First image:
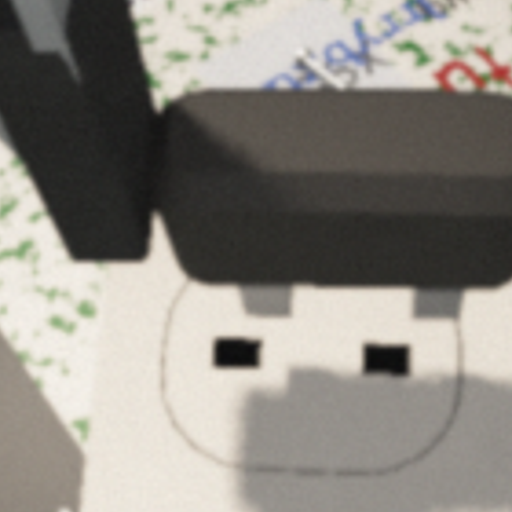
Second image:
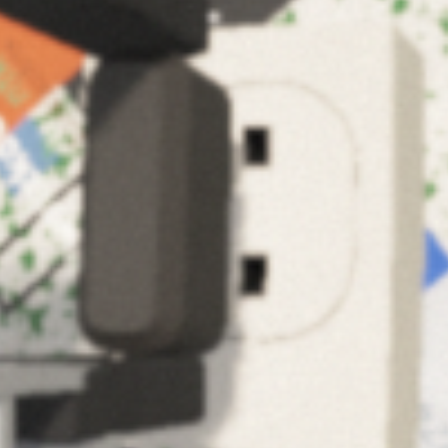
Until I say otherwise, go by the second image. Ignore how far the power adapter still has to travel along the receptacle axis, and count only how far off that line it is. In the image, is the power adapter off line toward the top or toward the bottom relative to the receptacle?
Toward the bottom
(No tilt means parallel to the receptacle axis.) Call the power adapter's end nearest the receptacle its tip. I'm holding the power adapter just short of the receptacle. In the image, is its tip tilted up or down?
Down
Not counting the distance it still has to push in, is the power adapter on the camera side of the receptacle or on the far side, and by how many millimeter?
On the camera side, 2.7 mm.
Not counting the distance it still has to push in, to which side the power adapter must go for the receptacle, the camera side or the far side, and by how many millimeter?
To the far side, 2.7 mm.
